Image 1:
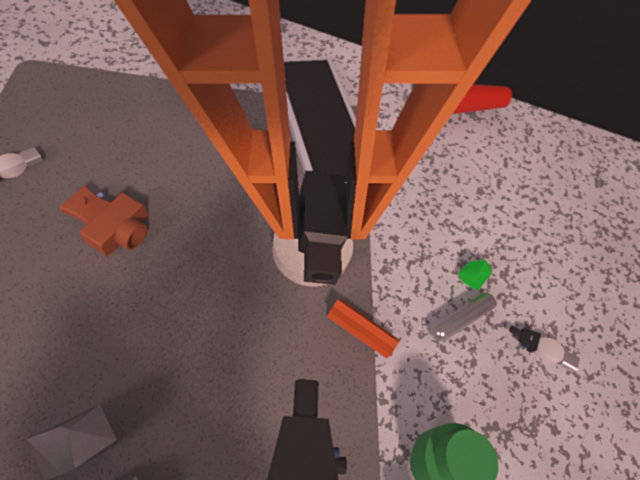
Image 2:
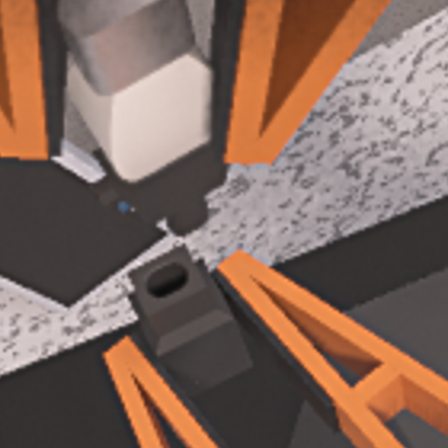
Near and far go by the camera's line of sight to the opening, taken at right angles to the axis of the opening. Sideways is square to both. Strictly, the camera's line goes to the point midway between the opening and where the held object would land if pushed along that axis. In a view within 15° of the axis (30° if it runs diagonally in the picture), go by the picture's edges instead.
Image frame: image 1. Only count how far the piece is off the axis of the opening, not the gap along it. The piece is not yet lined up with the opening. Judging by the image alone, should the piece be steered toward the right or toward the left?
Toward the right
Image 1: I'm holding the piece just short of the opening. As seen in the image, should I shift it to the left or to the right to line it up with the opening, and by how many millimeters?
To the right, 3.4 mm
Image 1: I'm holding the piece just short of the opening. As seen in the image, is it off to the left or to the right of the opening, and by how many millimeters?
To the left, 3.4 mm
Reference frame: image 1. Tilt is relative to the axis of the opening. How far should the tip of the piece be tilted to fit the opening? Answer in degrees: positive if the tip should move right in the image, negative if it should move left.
-2°
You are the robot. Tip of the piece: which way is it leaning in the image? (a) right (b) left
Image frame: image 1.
a
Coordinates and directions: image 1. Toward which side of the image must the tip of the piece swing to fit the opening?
Left
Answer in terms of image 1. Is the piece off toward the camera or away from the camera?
toward the camera
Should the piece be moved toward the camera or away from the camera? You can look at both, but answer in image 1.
away from the camera
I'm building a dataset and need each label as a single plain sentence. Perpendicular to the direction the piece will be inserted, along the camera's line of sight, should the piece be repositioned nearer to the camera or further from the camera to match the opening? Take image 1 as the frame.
It should be repositioned further from the camera.
